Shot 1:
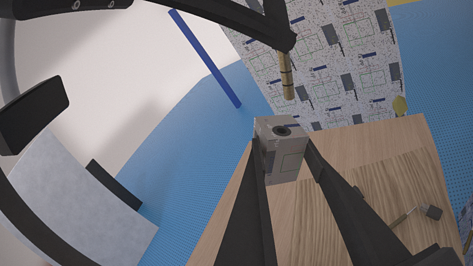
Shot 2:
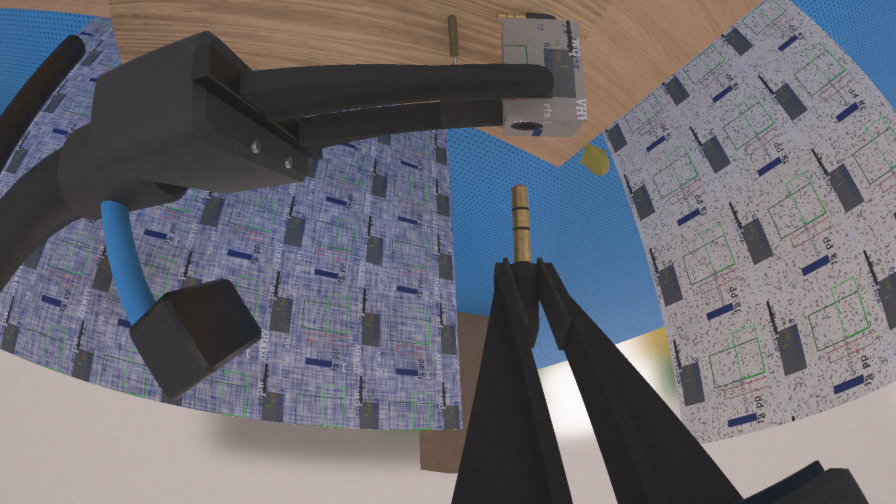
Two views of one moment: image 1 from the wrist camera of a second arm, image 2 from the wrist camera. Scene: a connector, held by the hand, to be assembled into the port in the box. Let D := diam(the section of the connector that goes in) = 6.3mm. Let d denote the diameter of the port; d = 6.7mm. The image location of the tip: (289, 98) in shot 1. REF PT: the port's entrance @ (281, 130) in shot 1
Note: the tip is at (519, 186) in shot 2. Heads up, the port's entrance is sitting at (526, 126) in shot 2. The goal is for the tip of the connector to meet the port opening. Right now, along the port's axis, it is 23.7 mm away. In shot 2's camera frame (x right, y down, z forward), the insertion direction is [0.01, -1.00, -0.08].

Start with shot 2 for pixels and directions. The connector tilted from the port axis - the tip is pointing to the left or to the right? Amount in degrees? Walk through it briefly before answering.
Tip at (519, 186)
30 mm back along its center line: (522, 265)
If it were straight, that would be at (517, 265)
The difference has a component of 4.9 px to the right
At about 2.68 px/mm, that's 4.9 / 2.68 = 1.8 mm
Its rear end leans asin(1.8 / 30) = 3° that way, so its tip points to the left
Answer: Left, 3 degrees
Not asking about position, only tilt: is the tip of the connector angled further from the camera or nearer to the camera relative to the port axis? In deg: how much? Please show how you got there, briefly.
If it were straight, the connector would be seen about 84° from end-on
It's seen about 70° from end-on
Its rear end leans 84 - 70 = 14° nearer to the camera, so its tip points further from the camera
Answer: Further, 14 degrees
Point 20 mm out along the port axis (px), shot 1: (286, 102)
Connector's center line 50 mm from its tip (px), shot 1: (275, 8)
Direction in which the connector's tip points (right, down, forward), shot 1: [0.23, 0.80, 0.55]
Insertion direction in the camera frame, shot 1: [-0.02, 0.83, 0.55]
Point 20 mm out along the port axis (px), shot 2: (527, 177)
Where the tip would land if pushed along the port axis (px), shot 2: (518, 126)
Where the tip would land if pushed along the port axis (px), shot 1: (283, 133)
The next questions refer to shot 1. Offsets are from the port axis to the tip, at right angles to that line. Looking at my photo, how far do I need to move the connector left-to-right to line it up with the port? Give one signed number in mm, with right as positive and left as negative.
-1.6 mm
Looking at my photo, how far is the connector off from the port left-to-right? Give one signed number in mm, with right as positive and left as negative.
+1.6 mm
